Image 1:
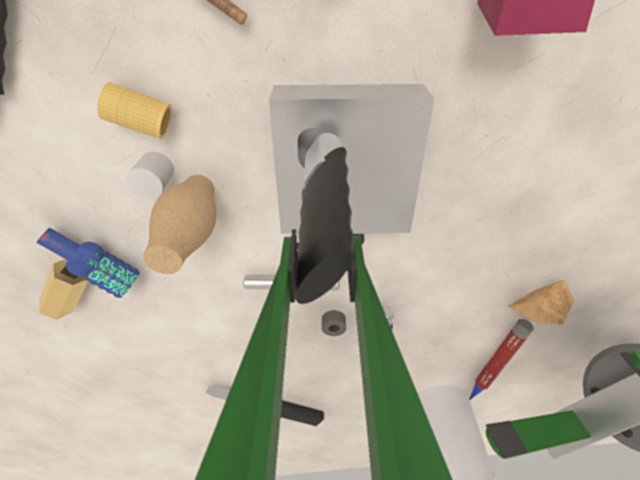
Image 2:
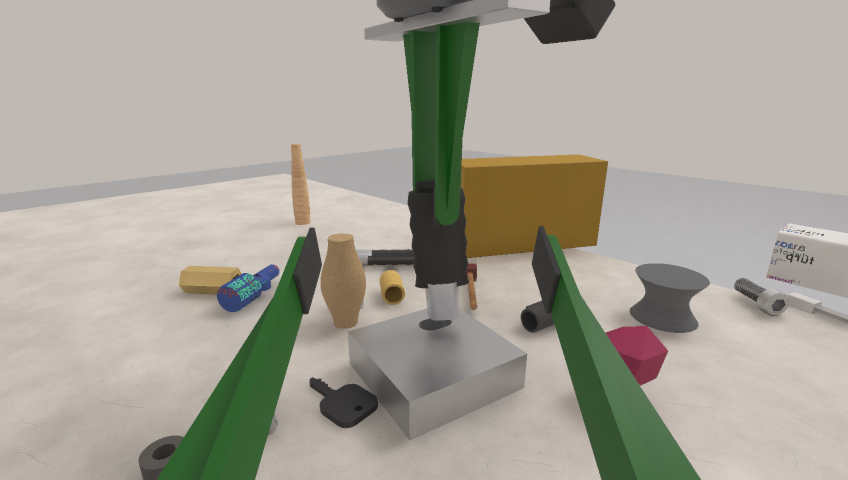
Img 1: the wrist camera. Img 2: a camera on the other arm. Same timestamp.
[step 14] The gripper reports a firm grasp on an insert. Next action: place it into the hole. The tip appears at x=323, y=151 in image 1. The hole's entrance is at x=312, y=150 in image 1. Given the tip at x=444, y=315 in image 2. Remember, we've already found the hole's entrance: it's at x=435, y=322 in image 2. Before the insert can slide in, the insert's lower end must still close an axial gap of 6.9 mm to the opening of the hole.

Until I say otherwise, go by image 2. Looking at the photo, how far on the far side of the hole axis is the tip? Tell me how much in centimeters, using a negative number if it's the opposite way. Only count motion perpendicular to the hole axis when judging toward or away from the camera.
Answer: -0.27
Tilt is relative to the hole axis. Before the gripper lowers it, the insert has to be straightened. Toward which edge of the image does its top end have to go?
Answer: Right
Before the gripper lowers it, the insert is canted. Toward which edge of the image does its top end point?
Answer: Left
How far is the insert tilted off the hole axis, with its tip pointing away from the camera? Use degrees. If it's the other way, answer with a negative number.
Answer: 2.5
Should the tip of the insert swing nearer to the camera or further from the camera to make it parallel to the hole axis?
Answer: nearer
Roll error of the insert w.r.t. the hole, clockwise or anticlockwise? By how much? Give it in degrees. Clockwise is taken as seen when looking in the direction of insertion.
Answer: clockwise, 32.0°
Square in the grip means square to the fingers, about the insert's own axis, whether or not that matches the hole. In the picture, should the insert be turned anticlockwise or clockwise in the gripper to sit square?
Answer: anticlockwise
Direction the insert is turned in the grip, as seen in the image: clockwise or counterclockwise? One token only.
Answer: clockwise
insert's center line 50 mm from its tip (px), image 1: x=322, y=222
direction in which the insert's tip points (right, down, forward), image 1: [0.01, -0.68, 0.73]
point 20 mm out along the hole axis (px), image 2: x=435, y=292
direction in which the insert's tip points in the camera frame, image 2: [0.08, 0.93, 0.36]
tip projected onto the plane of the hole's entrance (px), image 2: x=444, y=325
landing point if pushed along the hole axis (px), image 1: x=323, y=144
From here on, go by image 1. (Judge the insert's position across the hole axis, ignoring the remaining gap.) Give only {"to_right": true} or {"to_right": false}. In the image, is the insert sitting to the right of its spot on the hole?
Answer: {"to_right": true}
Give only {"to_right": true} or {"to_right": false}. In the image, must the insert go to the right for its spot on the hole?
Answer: {"to_right": false}
